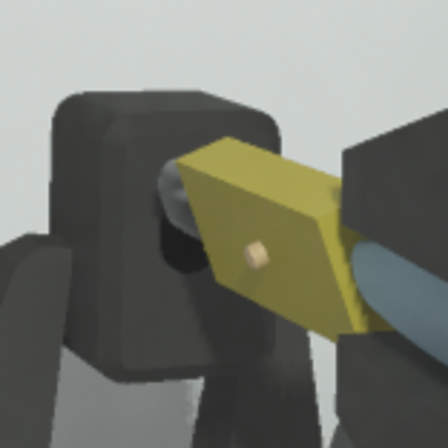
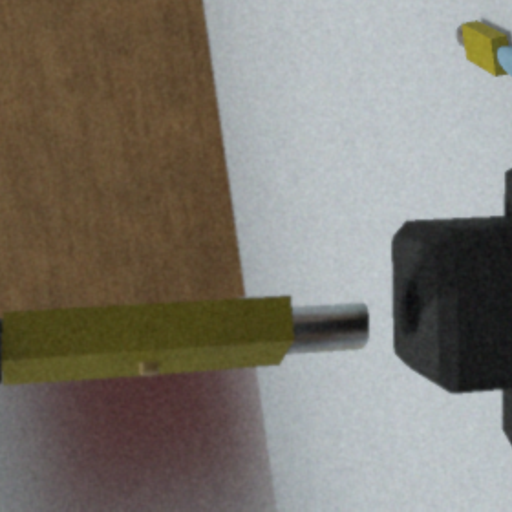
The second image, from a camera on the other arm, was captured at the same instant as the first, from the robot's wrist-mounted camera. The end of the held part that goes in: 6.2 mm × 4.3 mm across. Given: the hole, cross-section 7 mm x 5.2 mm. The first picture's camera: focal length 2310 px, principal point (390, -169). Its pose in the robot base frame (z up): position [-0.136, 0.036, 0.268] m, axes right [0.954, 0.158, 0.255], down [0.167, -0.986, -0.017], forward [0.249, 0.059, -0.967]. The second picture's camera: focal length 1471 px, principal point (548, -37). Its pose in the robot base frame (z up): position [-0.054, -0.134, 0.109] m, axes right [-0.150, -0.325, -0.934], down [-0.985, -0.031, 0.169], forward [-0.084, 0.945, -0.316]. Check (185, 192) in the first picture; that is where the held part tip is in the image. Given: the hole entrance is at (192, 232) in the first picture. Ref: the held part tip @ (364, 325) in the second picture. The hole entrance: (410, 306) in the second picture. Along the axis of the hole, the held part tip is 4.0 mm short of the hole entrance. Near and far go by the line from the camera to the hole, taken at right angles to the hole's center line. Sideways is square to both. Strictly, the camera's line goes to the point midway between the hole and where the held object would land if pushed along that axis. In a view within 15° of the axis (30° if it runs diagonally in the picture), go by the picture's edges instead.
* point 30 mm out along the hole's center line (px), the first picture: (338, 304)
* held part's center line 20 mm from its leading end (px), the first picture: (281, 235)
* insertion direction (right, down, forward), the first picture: [-0.42, -0.01, 0.91]
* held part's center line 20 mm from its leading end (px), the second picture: (166, 338)
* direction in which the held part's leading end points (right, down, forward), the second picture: [0.95, 0.02, 0.32]
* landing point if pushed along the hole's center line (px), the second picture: (401, 323)
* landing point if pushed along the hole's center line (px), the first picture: (168, 185)
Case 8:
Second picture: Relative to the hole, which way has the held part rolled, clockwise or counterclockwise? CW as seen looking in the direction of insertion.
counterclockwise
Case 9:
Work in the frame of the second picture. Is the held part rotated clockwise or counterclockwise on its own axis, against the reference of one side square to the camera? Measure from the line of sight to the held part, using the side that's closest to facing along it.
counterclockwise
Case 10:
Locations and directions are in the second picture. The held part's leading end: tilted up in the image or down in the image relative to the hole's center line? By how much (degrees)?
0°
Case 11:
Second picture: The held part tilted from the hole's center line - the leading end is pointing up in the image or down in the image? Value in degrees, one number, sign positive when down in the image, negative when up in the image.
0
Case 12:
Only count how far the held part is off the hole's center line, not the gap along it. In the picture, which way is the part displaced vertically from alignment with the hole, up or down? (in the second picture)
Down
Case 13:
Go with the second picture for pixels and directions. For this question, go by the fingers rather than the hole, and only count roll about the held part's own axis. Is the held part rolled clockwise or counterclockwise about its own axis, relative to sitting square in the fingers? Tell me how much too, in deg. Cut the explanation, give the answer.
21° counterclockwise
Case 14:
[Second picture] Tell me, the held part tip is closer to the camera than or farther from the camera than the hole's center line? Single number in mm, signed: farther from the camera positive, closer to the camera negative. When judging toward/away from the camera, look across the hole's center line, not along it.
+4.2
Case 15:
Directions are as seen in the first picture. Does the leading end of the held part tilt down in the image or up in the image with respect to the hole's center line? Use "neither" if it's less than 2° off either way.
neither
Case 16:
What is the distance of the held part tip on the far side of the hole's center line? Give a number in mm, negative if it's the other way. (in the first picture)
-3.7
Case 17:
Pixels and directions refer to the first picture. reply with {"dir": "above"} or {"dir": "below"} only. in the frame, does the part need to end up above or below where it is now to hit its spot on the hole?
{"dir": "below"}
